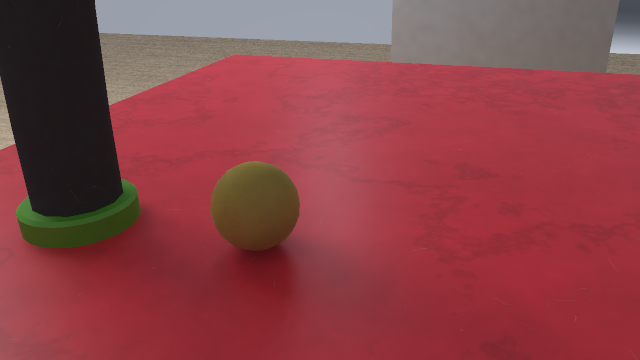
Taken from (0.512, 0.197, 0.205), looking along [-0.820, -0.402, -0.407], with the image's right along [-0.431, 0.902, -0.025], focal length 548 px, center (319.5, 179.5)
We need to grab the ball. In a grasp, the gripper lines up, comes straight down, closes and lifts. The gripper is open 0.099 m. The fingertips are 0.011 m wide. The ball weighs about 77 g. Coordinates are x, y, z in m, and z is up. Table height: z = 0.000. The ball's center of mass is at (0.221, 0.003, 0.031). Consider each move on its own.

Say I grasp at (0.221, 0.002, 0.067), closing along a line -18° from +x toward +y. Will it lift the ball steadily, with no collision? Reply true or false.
false

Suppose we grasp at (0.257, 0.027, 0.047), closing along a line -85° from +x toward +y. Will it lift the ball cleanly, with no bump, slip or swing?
No.
